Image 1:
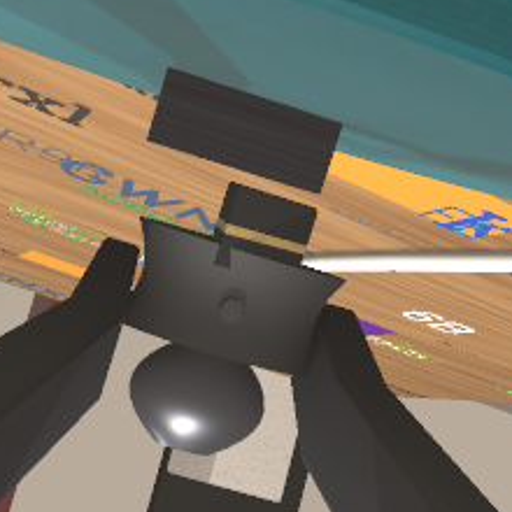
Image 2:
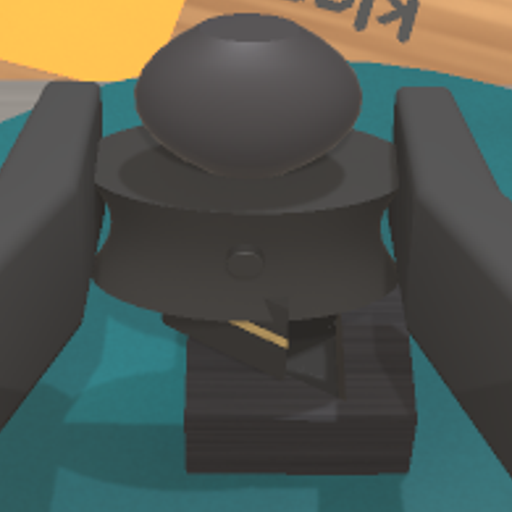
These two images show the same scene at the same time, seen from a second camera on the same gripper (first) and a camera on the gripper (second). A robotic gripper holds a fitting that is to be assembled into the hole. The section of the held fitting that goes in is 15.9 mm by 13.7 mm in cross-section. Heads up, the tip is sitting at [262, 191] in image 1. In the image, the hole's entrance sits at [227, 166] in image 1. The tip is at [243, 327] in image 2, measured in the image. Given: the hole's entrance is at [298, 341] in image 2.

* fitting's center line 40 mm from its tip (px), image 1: [185, 433]
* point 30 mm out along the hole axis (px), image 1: [170, 352]
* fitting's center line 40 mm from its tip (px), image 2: [249, 46]
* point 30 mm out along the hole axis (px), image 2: [310, 143]
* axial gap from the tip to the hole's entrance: 2 mm
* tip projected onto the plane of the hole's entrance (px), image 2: [243, 338]
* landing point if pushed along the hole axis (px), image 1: [266, 178]

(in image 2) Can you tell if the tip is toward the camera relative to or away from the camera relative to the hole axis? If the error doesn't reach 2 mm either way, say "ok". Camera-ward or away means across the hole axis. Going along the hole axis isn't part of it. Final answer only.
ok

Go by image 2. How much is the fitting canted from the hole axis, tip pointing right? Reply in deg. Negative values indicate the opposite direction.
0
